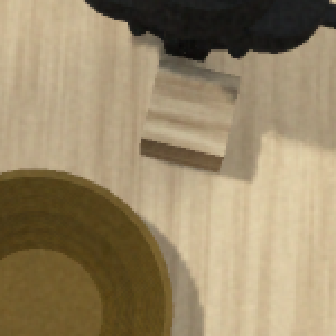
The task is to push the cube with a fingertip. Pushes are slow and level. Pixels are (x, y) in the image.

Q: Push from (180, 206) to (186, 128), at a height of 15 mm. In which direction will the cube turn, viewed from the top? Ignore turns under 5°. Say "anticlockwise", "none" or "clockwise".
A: none

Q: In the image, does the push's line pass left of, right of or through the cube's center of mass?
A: Through it

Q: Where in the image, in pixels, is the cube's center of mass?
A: (189, 116)

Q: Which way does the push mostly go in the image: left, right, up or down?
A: up
